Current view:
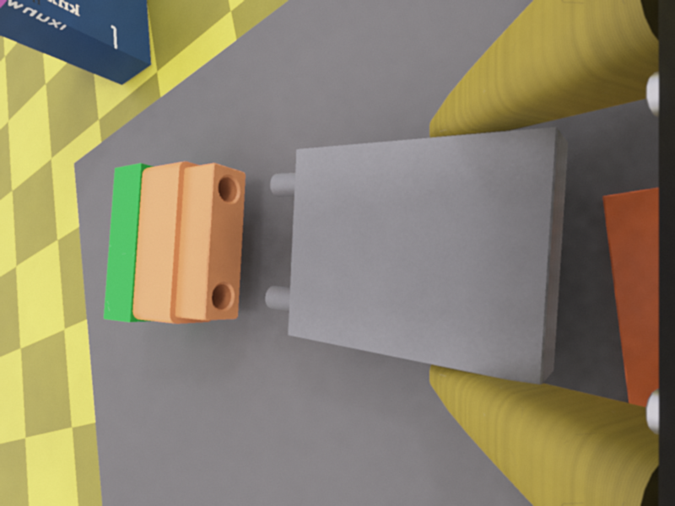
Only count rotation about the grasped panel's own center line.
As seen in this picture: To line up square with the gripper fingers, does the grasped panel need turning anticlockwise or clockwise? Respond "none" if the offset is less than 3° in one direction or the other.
none
